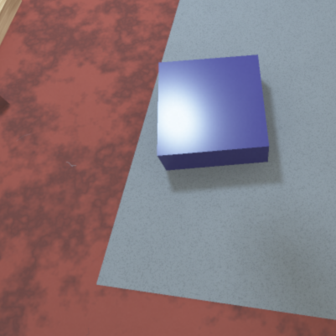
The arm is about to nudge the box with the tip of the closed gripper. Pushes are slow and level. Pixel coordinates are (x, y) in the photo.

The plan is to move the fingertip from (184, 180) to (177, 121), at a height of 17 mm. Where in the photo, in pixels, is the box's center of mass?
(212, 111)

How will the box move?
It slides, and turns clockwise by about 35° (seen from above).
